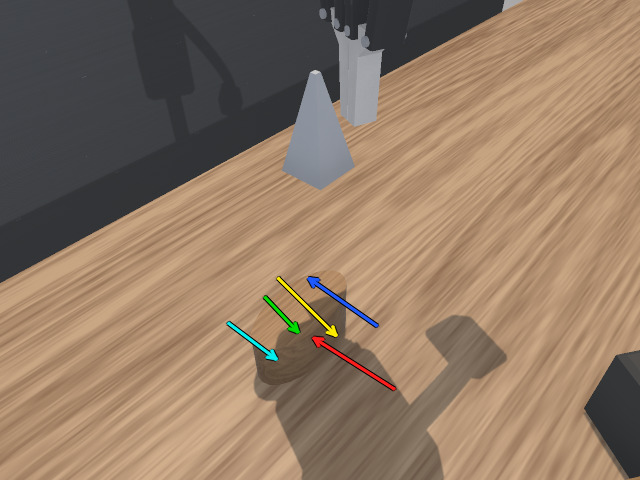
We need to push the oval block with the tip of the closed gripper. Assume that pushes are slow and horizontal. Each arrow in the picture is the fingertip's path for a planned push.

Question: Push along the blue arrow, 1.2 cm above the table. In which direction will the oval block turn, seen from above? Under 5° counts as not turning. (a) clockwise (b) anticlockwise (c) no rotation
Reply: b
